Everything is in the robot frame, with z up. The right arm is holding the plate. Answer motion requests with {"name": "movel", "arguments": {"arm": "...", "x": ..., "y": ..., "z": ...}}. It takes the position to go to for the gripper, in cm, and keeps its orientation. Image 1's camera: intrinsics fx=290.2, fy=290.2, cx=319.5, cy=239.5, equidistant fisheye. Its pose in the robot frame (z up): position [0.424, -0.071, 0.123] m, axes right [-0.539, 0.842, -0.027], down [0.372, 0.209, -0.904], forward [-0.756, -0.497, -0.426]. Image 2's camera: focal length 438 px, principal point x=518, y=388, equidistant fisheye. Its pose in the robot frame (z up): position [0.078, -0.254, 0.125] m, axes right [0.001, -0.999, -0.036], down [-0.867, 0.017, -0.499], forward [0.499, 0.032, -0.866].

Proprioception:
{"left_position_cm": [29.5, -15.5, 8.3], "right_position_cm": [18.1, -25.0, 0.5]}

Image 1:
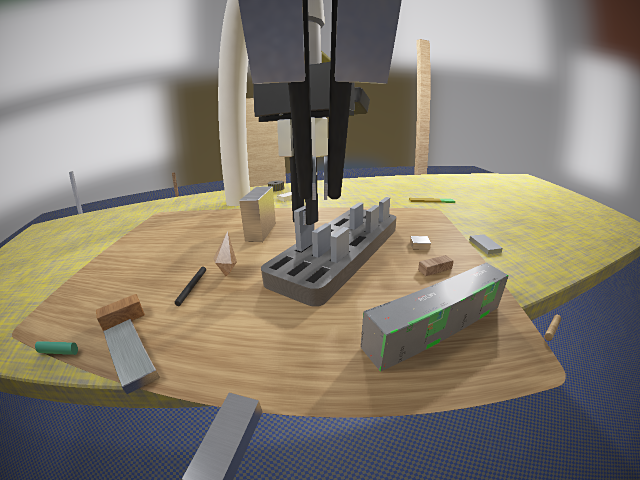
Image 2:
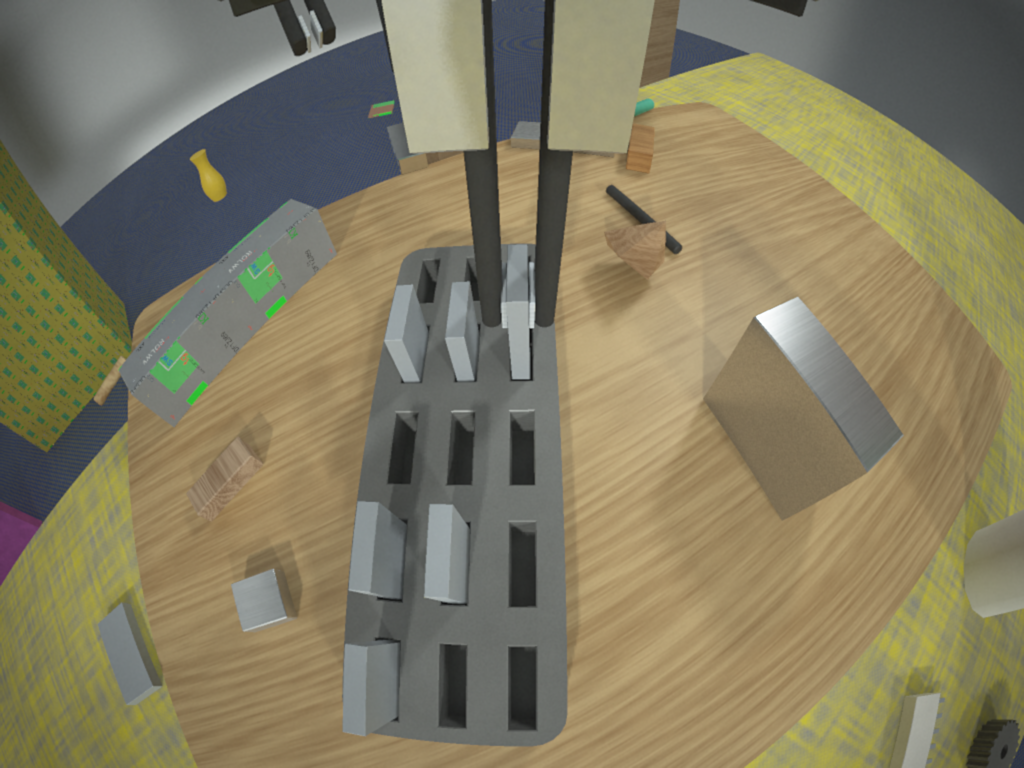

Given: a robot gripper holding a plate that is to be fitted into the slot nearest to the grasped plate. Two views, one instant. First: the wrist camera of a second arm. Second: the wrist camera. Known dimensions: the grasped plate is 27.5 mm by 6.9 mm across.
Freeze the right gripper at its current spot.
{"name": "movel", "arguments": {"arm": "right", "x": 18.1, "y": -25.0, "z": 0.5}}
